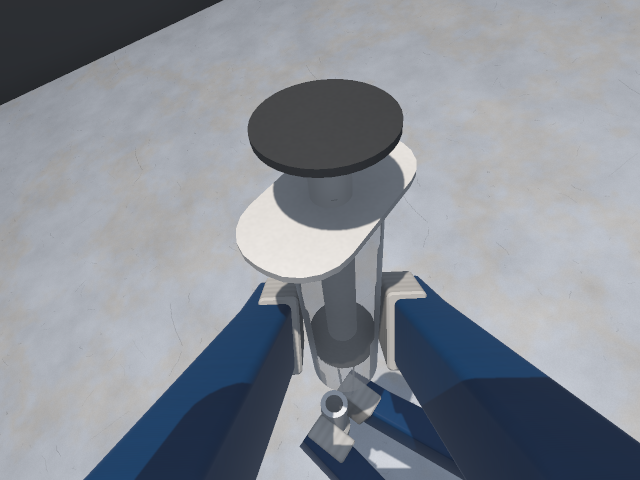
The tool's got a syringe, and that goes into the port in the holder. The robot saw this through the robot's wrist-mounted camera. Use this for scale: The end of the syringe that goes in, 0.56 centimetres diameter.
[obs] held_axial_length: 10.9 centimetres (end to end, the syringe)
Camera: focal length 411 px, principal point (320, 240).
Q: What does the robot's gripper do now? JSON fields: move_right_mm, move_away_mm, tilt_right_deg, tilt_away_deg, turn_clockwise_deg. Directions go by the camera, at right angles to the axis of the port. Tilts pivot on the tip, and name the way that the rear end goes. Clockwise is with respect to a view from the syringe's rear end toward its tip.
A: {"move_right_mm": -4.7, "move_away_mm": -2.2, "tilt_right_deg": 3, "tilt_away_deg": 0, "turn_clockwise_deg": 0}
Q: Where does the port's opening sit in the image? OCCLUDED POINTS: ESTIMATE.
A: (334, 403)
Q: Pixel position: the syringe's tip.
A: (347, 389)
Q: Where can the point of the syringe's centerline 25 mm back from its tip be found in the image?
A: (345, 359)
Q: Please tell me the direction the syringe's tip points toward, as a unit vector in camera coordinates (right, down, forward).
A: [0.08, 0.65, 0.76]
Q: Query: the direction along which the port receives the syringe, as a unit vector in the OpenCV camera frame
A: [0.03, 0.65, 0.76]
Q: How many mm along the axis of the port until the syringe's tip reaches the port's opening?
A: 8.3 mm
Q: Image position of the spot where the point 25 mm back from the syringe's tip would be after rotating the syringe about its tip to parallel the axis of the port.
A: (349, 359)
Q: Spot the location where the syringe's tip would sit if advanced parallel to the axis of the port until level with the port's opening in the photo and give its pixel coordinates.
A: (347, 398)
